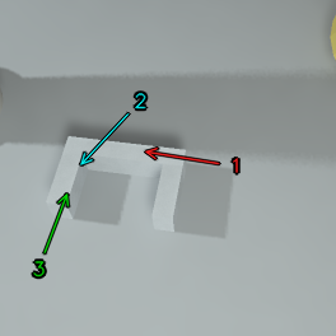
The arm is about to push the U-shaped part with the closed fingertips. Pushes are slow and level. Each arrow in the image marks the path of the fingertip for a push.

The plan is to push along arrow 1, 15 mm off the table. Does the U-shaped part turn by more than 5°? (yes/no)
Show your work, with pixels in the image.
The push goes from [218, 163] to [146, 151].
In the image, it goes mostly left.
The center of mass is at [122, 174]. Projected to the push's height, it's at [121, 170].
The push's line passes above the center of mass.
Pushing left, above the center of mass, turns it counterclockwise.
Answer: yes
